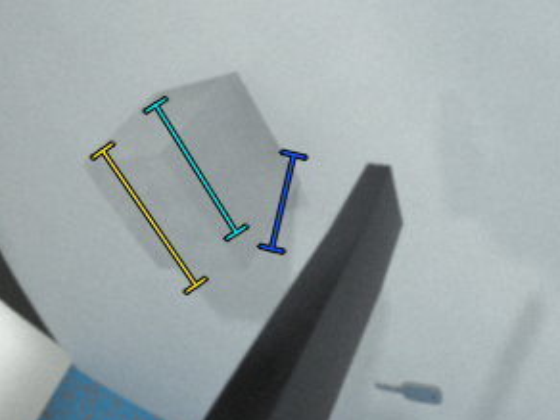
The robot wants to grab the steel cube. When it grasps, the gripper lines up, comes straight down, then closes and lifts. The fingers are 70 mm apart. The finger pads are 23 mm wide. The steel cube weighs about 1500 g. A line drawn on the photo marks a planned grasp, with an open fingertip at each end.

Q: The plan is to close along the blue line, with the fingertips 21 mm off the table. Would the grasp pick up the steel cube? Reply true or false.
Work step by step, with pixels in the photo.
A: Open fingertips: [271, 248] and [293, 154]
Way in: clear.
The fingers overlap it by 38 mm from their tips.
They meet a corner or a slope.
That's too steep for friction to hold.
Answer: false
